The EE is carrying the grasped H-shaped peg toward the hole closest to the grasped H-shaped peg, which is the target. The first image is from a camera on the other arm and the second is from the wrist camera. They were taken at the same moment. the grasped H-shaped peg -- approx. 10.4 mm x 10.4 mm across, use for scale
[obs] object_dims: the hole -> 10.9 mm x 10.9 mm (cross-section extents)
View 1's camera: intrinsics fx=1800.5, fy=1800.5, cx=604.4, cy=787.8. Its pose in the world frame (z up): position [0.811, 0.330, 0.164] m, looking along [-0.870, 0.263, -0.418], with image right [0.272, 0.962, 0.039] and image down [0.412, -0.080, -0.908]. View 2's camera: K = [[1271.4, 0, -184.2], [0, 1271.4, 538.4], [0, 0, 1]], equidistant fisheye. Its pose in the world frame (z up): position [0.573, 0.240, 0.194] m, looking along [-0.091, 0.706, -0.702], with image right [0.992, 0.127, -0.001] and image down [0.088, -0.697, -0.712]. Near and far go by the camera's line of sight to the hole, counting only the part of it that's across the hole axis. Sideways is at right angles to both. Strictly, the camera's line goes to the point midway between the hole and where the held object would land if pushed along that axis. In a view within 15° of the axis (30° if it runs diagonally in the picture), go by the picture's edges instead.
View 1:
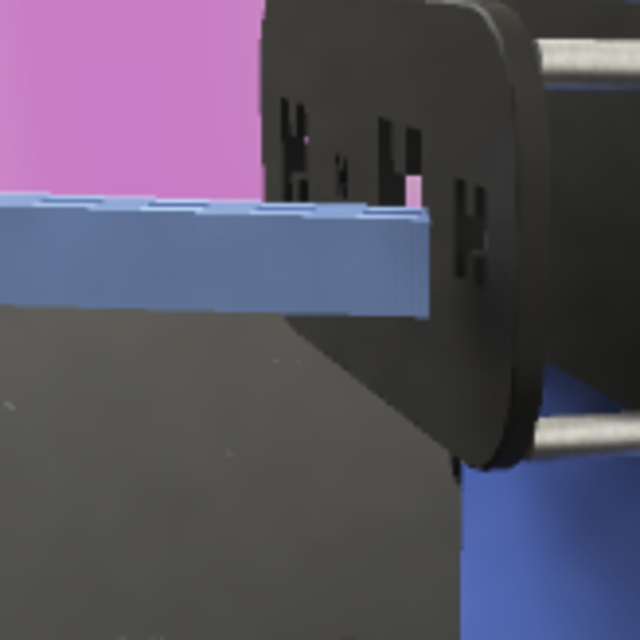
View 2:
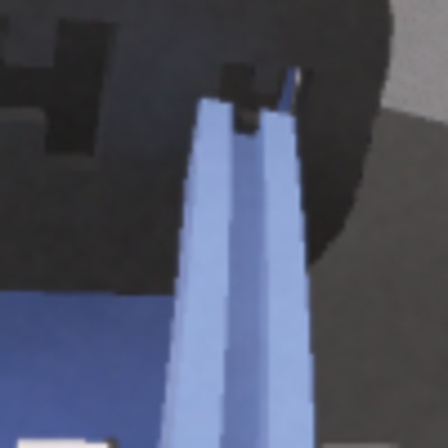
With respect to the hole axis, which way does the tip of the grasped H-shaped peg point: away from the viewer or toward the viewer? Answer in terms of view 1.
toward
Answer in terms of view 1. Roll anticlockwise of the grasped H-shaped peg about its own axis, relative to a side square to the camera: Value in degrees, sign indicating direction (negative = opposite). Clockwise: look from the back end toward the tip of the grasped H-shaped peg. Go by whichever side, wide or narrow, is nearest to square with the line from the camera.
-8
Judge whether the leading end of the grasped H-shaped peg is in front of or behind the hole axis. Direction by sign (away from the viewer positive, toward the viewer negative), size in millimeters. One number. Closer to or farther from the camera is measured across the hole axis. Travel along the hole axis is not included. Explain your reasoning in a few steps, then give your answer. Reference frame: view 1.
View 1: tip at [428, 262], hole at [470, 234]
View 2: tip at [239, 148], hole at [260, 108]
Let g be the gap along the axis, d the offset away from view 1's camera, and s the offset downward in view 1
s ≈ 2.9 mm
In view 1 it looks 4.8 mm out along the axis: 0.95 g + 0.32 d = 4.8
In view 2 it looks -4.6 mm across the axis (right is positive): -0.85 d - 0.52 s = -4.6
Solving: g = 3.8 mm, d = 3.6 mm
Answer: 3.6
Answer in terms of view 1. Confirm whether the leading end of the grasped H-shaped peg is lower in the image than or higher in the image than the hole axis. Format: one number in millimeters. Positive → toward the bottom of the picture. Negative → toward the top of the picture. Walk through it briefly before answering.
Tip at [428, 262], hole at [470, 234]
Gap along the axis ≈ 3.9 mm
Pushed straight in, it lands at [461, 261]
Its miss has a component of 26.8 px toward the bottom of the picture
Scale that way ≈ 9.3 px/mm
Offset = 26.8 / 9.3 = 2.9 mm
Answer: 2.9
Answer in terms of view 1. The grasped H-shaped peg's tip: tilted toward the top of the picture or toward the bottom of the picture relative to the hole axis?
down
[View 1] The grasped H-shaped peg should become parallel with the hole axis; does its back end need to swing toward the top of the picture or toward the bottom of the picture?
down
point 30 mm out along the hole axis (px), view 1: [199, 238]
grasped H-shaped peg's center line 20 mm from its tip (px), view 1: [247, 256]
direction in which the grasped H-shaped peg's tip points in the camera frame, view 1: [0.99, -0.01, 0.13]
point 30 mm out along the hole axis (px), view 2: [345, 247]
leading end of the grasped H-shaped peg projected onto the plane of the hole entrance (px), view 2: [230, 133]
